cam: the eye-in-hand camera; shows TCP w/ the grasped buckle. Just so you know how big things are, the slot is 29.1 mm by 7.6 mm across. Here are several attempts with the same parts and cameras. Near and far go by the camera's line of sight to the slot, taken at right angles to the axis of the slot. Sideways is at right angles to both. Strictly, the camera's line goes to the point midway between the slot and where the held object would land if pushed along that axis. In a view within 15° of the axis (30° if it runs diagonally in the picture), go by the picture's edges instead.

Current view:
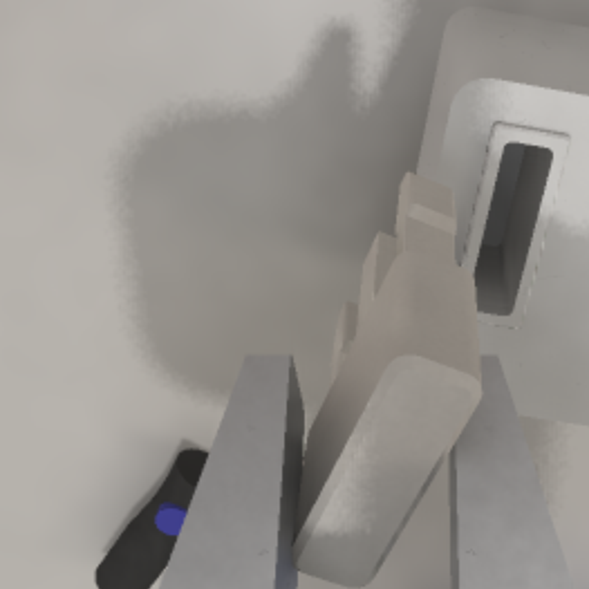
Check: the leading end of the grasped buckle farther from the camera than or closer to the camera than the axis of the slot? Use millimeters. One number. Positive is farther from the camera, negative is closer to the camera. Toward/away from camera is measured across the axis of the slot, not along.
-3.5

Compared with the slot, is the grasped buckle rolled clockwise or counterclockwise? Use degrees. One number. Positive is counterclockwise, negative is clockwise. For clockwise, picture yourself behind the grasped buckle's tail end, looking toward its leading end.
-13.3

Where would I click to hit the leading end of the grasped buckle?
(394, 254)

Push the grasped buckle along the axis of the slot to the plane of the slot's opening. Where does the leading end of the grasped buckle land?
(395, 219)

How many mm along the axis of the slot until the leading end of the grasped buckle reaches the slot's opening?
12.2 mm

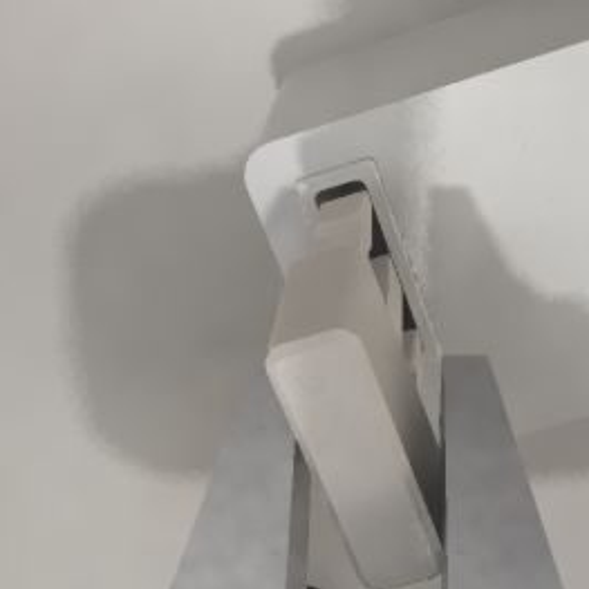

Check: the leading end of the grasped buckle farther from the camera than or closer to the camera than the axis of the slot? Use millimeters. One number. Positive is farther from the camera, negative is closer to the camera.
-0.1

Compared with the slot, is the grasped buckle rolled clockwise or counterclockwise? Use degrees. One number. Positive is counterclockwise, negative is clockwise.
0.0

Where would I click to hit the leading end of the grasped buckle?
(372, 276)

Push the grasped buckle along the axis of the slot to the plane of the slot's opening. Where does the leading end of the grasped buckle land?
(372, 275)

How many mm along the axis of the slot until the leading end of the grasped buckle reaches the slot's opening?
0.3 mm

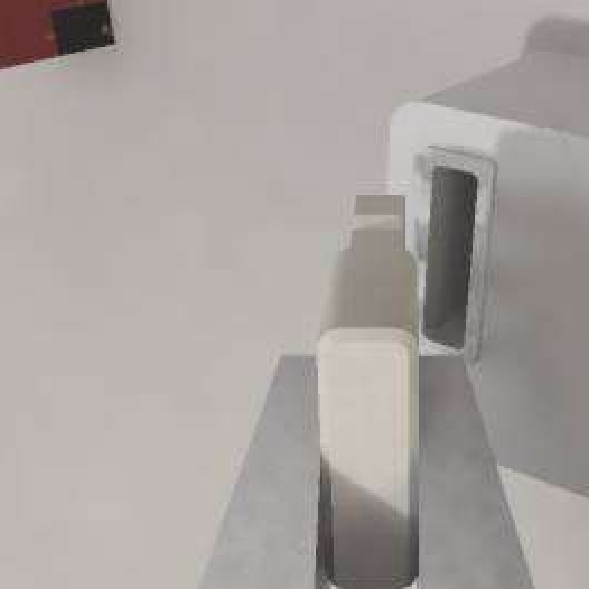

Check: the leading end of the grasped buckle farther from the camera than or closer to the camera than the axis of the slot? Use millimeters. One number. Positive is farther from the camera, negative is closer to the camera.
3.3

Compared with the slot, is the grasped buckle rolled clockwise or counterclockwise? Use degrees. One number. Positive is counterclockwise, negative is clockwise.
3.2

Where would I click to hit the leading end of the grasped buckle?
(381, 278)

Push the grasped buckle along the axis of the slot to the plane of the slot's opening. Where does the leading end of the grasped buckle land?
(422, 252)

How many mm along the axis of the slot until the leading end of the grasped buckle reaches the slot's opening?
11.9 mm

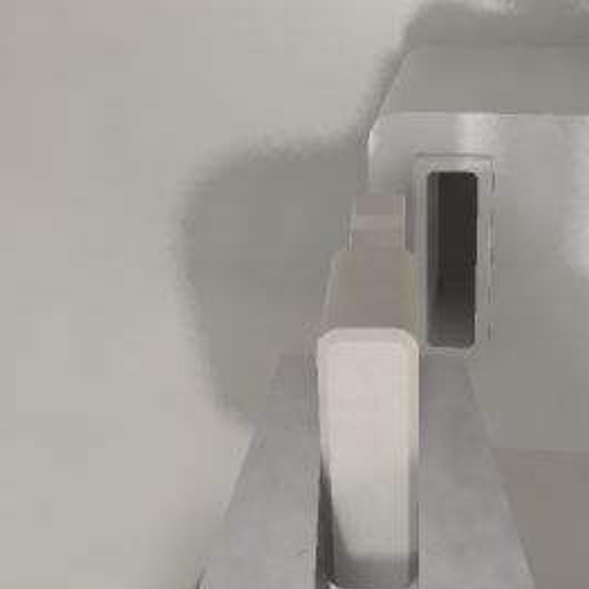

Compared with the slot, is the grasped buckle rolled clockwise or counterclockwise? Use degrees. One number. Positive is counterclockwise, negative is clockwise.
-0.3

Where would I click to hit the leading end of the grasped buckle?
(381, 278)

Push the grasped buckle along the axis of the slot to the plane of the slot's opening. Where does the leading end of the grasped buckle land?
(388, 254)

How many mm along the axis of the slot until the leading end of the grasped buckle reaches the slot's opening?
8.7 mm
